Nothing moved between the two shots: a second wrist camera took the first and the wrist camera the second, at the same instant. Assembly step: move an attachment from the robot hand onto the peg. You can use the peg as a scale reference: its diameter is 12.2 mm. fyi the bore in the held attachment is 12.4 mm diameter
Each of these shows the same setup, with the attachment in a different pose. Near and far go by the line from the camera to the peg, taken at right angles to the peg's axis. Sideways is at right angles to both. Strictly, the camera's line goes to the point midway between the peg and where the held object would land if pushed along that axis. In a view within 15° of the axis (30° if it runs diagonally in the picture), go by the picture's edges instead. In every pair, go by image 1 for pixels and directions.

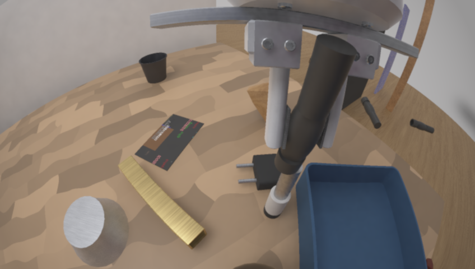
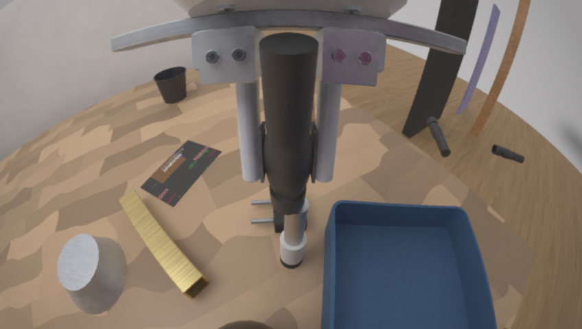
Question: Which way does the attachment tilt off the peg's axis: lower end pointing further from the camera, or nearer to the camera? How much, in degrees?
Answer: further, 8 degrees

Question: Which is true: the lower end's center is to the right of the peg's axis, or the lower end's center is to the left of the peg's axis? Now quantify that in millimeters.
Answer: left, 4.6 mm
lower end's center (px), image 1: [287, 162]

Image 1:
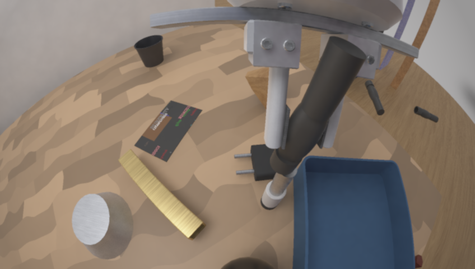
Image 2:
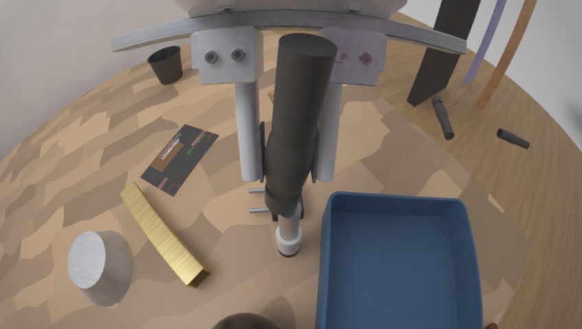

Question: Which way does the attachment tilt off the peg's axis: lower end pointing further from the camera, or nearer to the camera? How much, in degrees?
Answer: nearer, 3 degrees

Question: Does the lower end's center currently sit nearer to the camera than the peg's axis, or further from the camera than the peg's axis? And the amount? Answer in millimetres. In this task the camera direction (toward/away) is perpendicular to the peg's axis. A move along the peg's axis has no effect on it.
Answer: further, 0.4 mm

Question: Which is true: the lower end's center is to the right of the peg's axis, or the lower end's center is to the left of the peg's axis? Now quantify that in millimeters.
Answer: left, 4.8 mm
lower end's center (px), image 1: [282, 162]

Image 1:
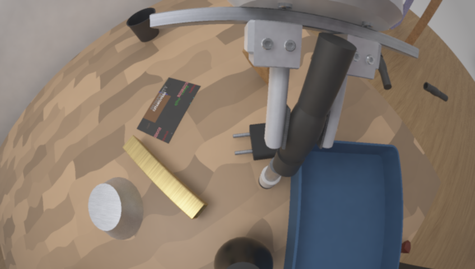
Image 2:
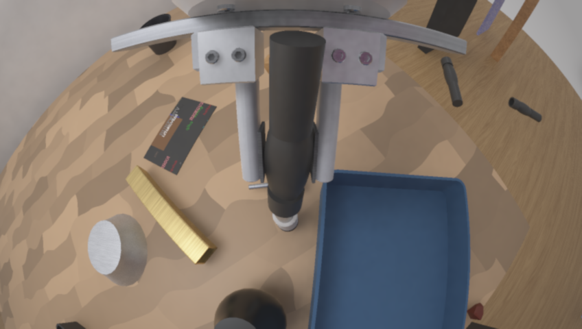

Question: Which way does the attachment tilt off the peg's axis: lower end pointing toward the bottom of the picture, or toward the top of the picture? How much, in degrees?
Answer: down, 18 degrees

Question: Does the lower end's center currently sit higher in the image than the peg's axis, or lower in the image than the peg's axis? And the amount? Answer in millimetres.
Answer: lower, 1.8 mm

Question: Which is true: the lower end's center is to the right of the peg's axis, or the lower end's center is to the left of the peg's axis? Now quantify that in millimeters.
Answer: right, 3.1 mm
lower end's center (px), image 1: [285, 165]

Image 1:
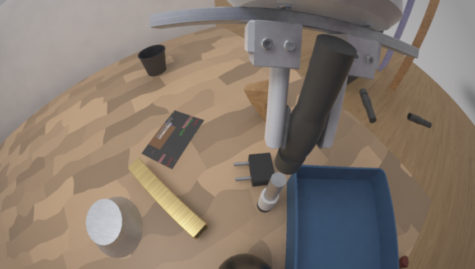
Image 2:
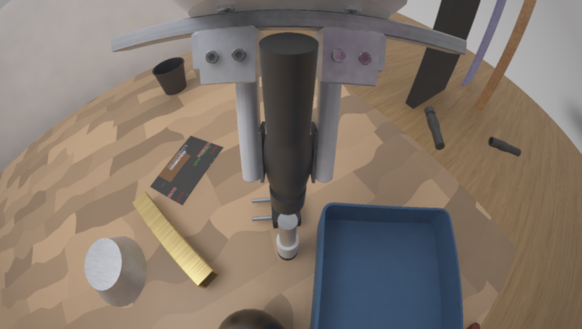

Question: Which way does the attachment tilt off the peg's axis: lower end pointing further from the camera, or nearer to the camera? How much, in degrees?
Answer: 0 degrees

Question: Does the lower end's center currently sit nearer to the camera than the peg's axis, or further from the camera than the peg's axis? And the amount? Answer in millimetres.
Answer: 0.0 mm

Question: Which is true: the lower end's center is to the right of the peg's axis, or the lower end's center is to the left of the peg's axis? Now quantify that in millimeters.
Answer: 0.0 mm
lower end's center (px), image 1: [287, 162]

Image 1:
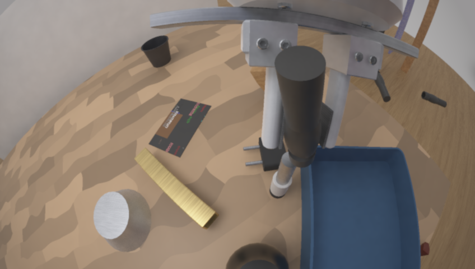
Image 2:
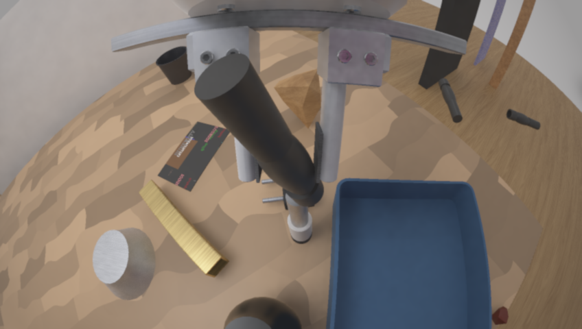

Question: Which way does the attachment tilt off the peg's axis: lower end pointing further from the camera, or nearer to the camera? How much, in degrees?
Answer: further, 13 degrees

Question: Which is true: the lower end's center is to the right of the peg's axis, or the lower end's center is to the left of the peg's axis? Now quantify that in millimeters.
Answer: right, 6.0 mm
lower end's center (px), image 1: [301, 155]

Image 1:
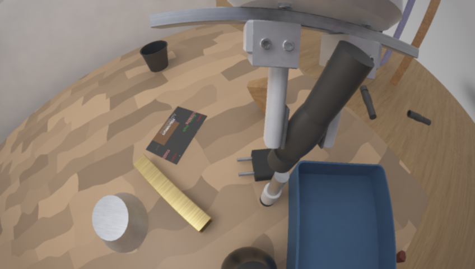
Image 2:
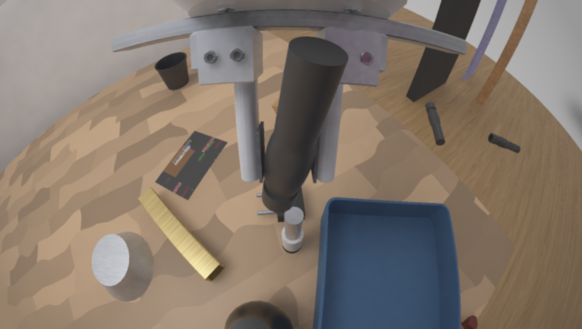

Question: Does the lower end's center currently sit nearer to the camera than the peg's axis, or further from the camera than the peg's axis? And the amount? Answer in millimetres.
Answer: nearer, 6.8 mm

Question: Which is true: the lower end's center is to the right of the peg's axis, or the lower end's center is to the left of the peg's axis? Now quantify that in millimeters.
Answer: left, 5.9 mm
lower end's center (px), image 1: [280, 160]
